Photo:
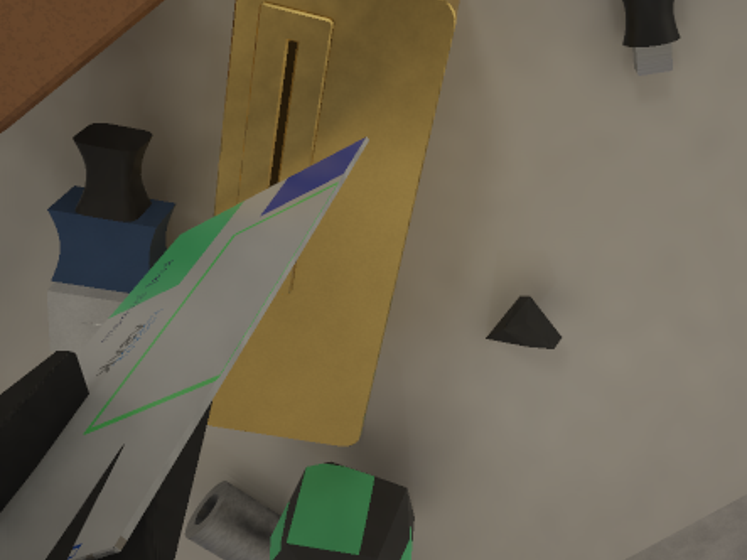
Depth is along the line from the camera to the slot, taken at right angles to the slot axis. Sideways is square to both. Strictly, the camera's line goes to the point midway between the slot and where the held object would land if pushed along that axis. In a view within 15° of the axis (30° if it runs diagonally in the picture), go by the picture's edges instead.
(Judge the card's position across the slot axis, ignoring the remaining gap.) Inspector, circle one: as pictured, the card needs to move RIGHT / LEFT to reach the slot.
Left
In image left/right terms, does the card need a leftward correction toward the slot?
Yes
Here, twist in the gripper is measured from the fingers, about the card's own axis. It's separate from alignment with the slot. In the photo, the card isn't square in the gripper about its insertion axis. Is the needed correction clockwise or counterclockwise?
Clockwise
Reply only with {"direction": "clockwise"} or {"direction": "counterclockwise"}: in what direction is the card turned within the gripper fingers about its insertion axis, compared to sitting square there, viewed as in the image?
{"direction": "counterclockwise"}
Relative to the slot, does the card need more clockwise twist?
No.
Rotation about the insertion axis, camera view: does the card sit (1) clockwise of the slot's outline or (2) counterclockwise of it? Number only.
1
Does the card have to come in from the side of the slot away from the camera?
Yes
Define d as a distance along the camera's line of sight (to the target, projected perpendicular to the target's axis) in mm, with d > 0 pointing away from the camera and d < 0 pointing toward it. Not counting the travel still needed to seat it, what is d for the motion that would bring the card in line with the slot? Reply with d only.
-3.3
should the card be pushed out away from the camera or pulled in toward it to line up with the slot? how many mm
pulled in toward the camera, 3.3 mm
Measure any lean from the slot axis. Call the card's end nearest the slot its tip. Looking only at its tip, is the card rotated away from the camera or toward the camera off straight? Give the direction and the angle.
Toward the camera, 11°
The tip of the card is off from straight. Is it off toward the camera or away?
toward
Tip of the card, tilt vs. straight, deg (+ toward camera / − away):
11°
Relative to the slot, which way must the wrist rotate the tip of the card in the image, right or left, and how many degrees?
Left, 4 degrees
